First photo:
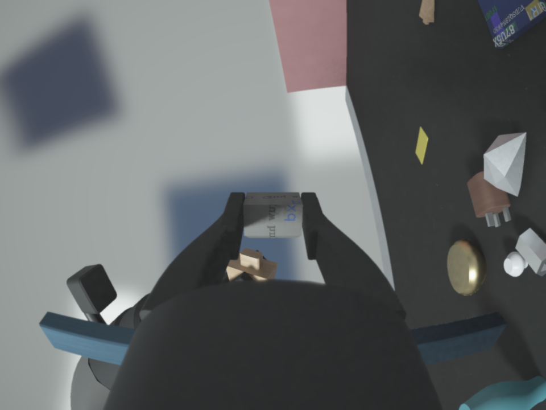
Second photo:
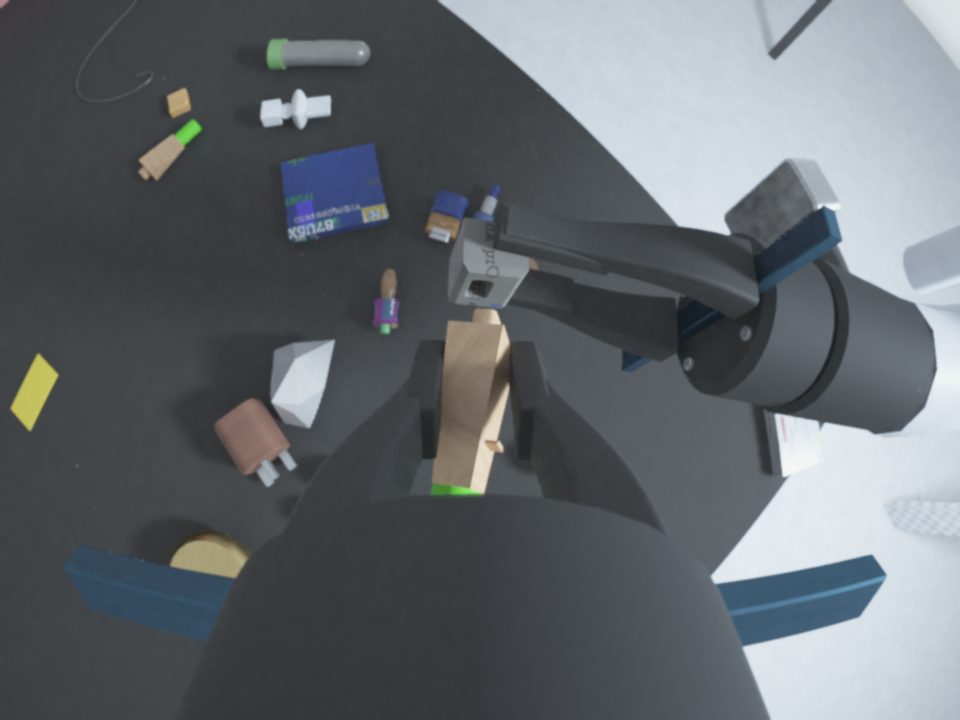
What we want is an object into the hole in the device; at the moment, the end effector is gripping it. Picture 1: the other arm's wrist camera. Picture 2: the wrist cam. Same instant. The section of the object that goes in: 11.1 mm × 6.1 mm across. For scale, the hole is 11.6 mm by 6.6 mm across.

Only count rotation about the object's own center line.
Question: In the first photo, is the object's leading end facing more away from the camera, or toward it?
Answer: Toward
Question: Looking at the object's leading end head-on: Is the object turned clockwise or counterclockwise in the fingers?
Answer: Clockwise
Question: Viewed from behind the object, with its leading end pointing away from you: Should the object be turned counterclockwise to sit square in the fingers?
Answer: No
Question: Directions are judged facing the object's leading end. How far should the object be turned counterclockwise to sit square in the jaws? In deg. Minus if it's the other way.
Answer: 11
